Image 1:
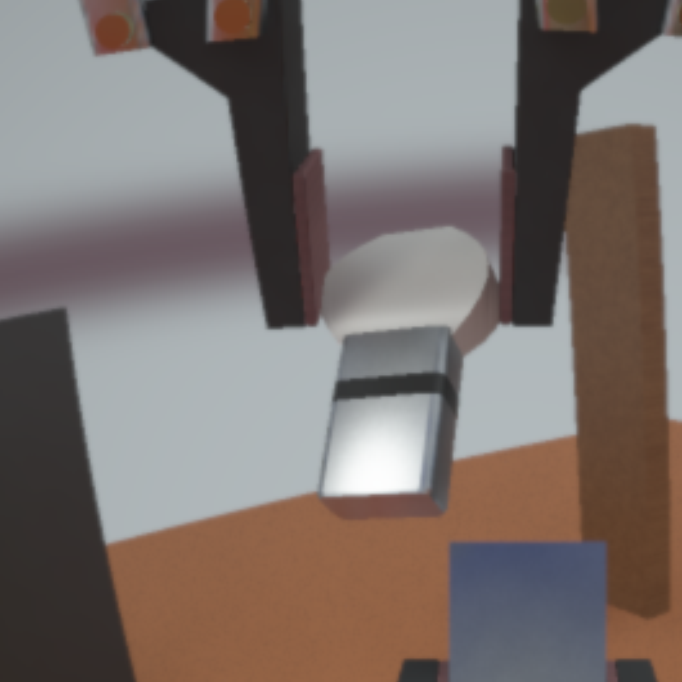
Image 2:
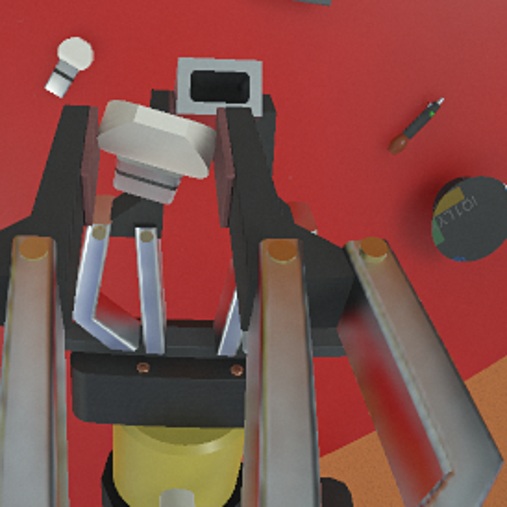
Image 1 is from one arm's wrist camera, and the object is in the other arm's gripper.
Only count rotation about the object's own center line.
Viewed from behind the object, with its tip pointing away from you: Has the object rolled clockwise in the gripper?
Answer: yes

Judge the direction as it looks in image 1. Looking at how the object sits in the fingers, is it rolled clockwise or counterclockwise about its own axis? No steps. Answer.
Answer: counterclockwise
